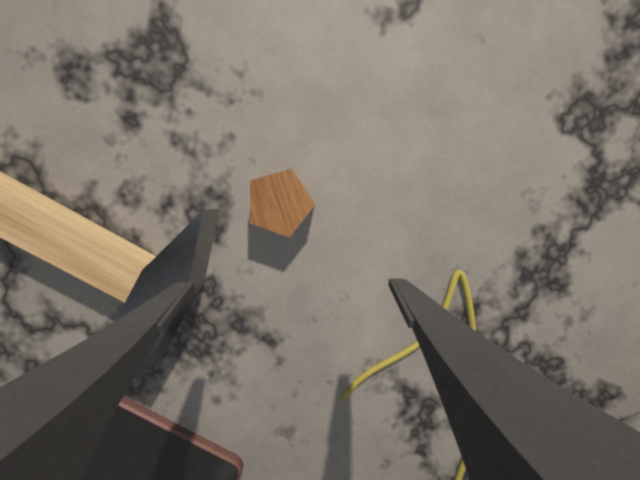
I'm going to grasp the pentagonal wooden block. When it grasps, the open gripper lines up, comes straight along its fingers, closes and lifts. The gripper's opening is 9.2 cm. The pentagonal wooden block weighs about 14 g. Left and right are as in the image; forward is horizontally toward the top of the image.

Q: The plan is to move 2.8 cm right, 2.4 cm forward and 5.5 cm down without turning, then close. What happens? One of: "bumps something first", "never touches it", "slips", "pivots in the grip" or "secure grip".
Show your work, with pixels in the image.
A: Open fingertips: (270, 225) and (409, 224)
Their height above the table: 0.8 cm
Way in: a finger hits the pentagonal wooden block at (267, 229).
Answer: bumps something first
